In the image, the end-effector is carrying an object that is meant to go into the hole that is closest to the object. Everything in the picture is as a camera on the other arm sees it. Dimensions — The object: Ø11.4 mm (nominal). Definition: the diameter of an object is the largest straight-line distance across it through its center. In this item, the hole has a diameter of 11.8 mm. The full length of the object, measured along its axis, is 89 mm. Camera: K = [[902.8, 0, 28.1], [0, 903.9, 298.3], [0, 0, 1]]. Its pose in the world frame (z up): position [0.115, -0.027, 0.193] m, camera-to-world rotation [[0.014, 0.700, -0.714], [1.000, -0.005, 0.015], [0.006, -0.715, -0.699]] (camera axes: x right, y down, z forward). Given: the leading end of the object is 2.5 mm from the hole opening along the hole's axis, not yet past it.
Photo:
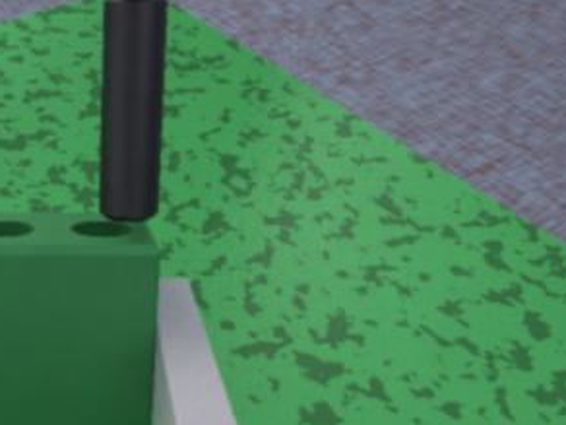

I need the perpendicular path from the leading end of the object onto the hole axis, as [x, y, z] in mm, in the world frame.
[-0.2, -5.1, -0.1]
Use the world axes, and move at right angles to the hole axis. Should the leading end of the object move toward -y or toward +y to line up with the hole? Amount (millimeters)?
-y, 5.1 mm
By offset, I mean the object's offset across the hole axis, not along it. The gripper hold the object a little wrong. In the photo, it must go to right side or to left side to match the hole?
Left side
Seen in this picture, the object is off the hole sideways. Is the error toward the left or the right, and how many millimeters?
Toward the right, 5.0 mm
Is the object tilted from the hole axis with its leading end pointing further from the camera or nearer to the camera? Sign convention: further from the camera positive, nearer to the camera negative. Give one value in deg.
-1
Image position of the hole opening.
x=101, y=228
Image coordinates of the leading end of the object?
x=128, y=216
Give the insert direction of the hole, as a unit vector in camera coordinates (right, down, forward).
[0.00, 0.94, 0.34]
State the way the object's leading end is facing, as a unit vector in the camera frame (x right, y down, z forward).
[0.00, 0.94, 0.33]
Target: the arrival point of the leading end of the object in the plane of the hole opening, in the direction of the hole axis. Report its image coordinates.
x=127, y=229
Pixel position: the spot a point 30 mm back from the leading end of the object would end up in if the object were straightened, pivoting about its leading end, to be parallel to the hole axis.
x=134, y=54
